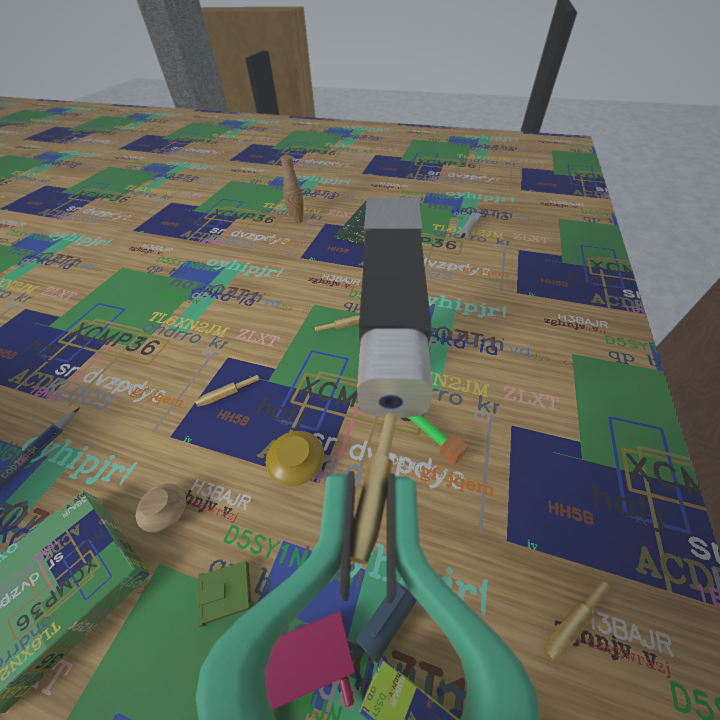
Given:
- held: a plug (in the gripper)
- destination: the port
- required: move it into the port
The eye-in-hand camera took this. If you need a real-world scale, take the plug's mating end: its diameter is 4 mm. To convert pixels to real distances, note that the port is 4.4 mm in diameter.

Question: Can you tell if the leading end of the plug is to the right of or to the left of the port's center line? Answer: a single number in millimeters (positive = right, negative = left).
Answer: 0.4

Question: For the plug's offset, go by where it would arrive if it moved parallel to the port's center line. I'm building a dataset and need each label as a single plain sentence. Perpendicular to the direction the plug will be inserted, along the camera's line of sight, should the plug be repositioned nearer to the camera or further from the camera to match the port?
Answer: It should be repositioned nearer to the camera.

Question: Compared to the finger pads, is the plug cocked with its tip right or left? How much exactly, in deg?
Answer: 11.4° right

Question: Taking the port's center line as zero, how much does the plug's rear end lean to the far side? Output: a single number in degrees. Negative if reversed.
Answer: -4.6

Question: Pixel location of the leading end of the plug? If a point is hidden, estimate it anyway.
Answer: (392, 415)

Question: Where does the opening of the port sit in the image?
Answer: (390, 402)

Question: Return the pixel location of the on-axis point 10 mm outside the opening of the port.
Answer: (391, 427)

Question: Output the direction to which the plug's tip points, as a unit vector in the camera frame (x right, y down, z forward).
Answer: [0.25, -0.70, 0.67]

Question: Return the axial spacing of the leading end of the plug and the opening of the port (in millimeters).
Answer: 3.4

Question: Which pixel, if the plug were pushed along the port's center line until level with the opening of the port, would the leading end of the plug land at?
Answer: (391, 406)

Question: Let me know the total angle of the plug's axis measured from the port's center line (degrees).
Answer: 12.0
